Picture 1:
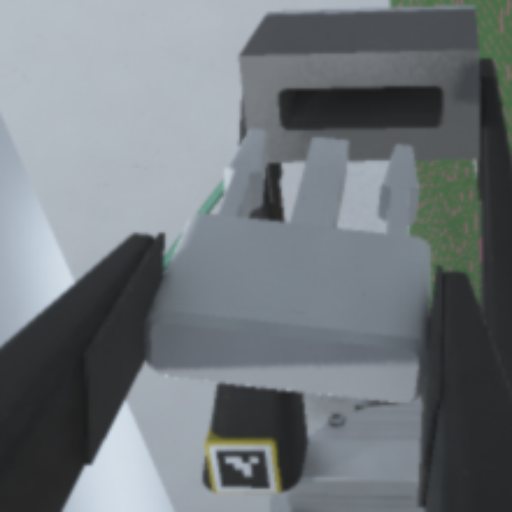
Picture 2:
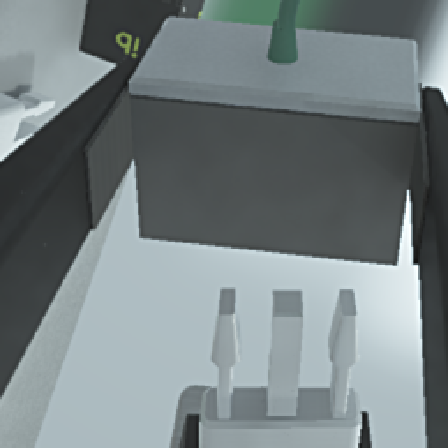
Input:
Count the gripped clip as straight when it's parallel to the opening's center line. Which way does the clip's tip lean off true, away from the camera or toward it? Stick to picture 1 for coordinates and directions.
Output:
Toward
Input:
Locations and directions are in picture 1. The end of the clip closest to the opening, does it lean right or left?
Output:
It leans left.
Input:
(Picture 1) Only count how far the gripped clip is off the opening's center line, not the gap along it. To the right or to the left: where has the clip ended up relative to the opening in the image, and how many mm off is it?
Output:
To the left, 3.0 mm
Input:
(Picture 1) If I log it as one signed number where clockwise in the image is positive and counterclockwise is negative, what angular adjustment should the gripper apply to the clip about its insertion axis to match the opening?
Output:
-8.2°
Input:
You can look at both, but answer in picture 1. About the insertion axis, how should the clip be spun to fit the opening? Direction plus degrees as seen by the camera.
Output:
CCW 8.2°
